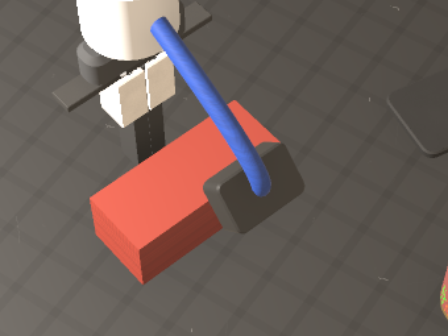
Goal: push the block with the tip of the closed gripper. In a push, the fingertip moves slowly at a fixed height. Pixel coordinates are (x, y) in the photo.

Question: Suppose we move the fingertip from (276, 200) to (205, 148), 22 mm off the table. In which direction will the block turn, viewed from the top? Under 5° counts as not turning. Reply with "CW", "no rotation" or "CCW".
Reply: CCW
